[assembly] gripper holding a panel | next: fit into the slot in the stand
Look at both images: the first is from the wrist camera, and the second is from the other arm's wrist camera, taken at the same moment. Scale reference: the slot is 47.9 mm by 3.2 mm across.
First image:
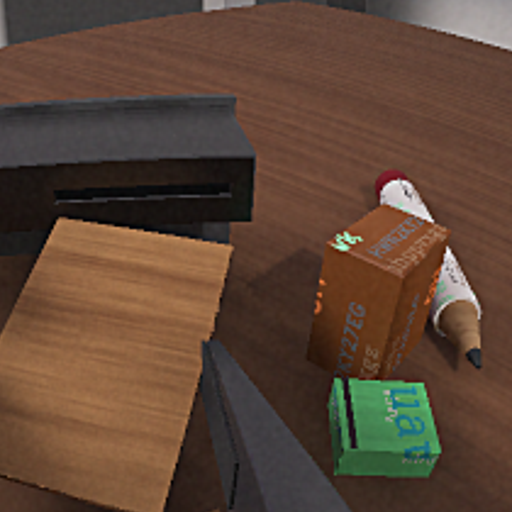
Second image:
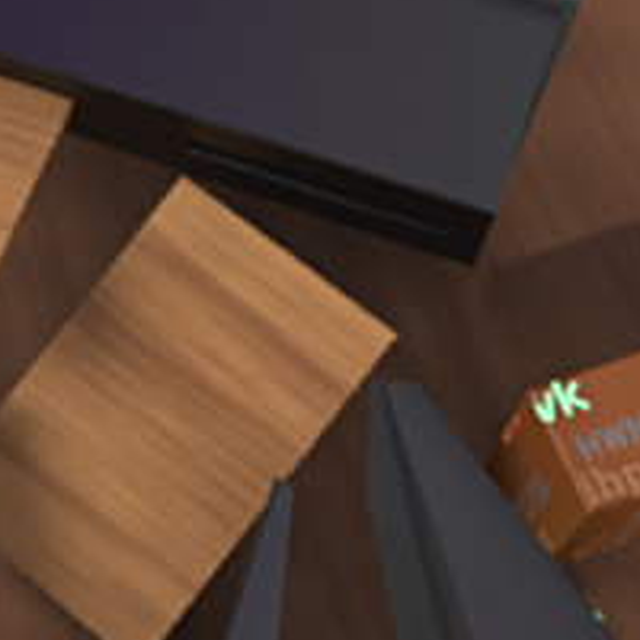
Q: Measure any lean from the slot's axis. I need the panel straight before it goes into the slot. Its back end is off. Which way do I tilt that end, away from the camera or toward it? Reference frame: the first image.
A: Toward the camera.

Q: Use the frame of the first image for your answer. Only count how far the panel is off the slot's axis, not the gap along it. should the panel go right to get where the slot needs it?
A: yes

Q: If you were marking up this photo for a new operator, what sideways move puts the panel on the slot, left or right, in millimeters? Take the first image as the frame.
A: Right, 1.2 mm

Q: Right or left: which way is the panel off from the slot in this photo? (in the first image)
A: It's off to the left.

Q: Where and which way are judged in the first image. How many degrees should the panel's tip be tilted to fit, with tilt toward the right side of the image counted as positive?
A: -20°

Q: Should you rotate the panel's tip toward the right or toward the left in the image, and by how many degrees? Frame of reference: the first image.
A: Toward the left, 20°

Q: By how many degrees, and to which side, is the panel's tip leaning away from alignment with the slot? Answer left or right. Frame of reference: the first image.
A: 20 degrees, right

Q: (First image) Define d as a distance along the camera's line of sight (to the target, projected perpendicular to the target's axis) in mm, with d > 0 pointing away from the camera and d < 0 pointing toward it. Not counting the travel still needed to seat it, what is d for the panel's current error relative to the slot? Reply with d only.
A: 6.8

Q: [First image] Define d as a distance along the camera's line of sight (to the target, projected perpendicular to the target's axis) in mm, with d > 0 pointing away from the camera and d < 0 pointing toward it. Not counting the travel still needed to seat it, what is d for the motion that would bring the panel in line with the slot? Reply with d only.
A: -6.8
